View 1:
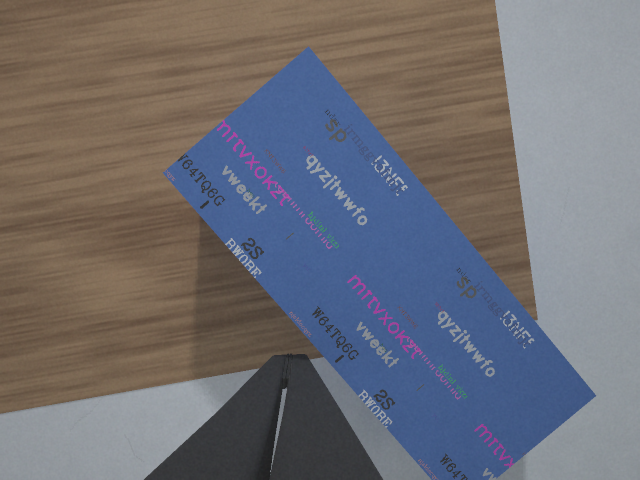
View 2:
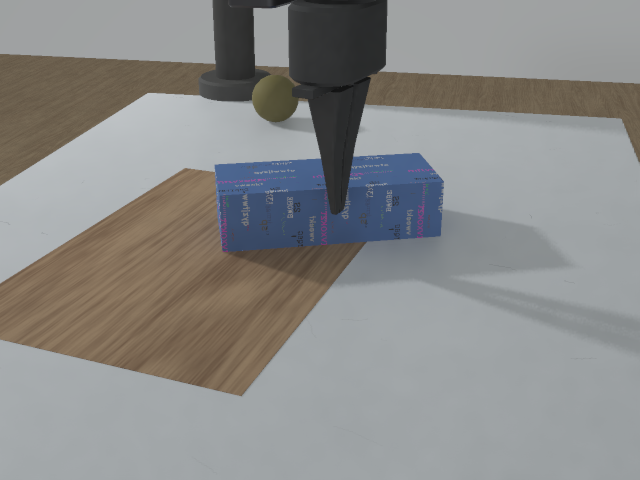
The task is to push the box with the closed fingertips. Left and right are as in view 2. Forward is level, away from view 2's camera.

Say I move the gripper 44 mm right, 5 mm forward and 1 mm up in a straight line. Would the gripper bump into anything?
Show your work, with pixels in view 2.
Path of the gripper's tip: (337, 212) to (399, 208)
Height above the table: 31 mm to 32 mm
Nothing is in the way.
Answer: No
